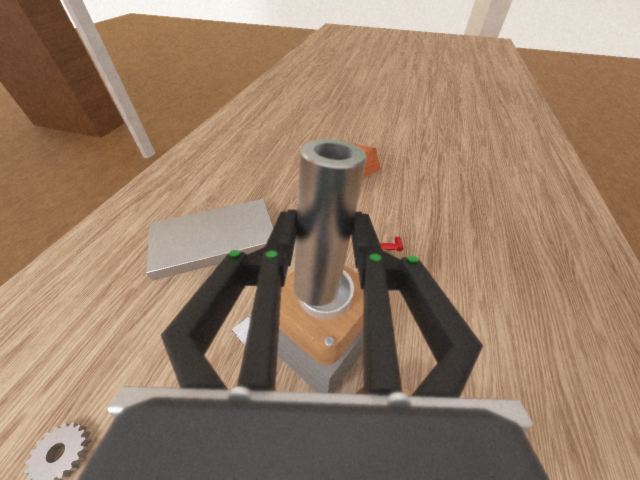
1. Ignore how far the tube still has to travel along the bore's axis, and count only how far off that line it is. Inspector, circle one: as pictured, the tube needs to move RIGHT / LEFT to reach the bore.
Right
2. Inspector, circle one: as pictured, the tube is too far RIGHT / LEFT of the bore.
Left
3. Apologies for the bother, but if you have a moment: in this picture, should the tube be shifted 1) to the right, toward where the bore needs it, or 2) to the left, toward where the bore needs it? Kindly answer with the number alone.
1
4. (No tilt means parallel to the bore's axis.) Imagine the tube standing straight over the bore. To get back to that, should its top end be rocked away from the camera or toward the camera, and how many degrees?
Toward the camera, 8 degrees.
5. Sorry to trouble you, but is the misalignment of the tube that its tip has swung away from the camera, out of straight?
No
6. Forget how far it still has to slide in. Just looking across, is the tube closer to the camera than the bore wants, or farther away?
closer
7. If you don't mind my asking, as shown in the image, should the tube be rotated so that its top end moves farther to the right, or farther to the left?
Its top end should move 5° farther to the left.
